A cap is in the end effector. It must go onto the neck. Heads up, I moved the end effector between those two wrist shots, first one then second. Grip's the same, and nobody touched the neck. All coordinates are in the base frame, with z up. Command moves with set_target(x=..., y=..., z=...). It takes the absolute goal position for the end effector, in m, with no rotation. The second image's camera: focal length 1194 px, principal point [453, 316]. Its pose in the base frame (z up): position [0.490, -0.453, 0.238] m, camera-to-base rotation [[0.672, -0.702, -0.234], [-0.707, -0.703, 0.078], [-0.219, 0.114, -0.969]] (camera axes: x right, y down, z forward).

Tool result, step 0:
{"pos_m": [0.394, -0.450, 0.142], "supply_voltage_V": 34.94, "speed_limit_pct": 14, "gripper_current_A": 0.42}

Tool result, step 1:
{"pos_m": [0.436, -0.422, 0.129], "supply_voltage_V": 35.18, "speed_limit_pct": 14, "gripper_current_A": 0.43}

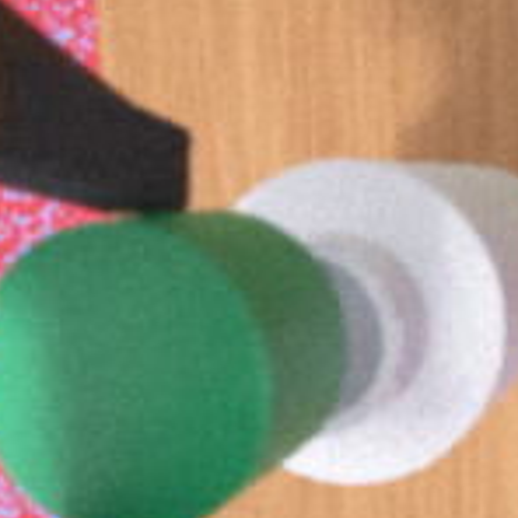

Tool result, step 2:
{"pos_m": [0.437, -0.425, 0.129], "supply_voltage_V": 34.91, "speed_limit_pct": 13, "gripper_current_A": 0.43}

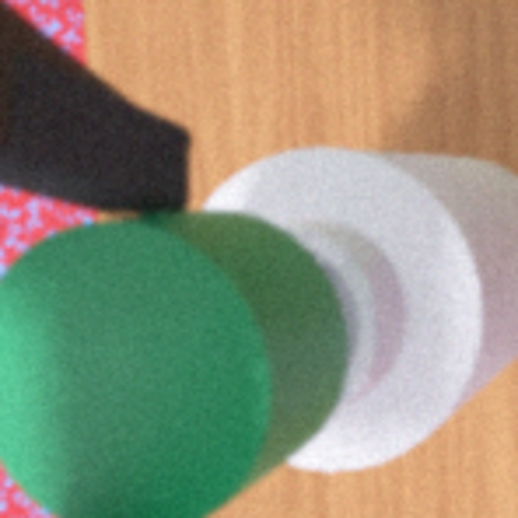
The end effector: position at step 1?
[0.436, -0.422, 0.129]
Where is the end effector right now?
[0.437, -0.425, 0.129]
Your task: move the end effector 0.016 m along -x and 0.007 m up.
set_target(x=0.421, y=-0.425, z=0.136)
